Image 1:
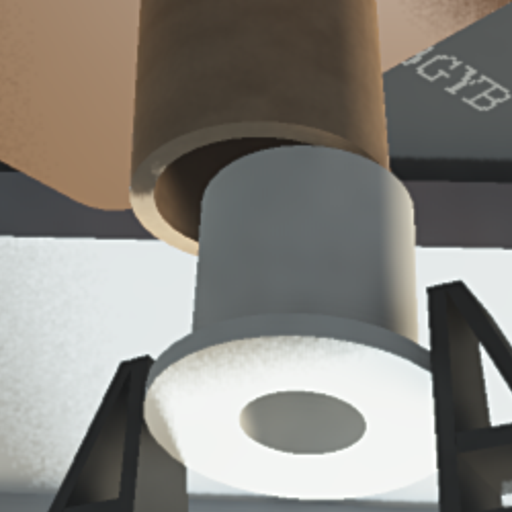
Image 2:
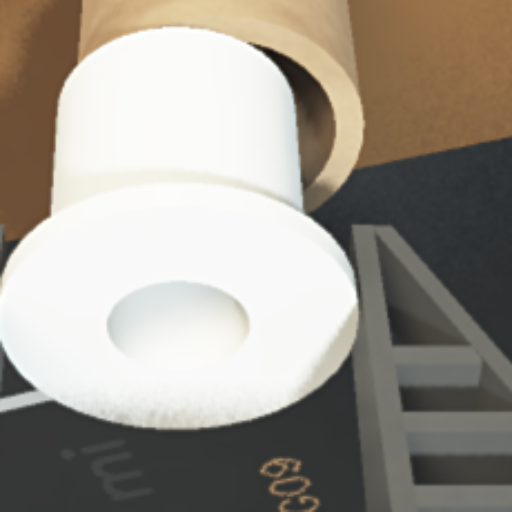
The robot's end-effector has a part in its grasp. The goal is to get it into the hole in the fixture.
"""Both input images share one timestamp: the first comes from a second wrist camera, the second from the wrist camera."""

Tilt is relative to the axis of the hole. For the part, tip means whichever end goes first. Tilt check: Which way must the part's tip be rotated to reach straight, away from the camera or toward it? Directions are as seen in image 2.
The tip must be rotated 5° away from the camera.

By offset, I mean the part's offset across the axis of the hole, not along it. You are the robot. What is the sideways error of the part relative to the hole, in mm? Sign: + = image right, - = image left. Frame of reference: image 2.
-3 mm

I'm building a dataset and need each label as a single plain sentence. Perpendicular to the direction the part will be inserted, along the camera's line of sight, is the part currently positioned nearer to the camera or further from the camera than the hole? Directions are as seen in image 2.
It is positioned nearer to the camera.
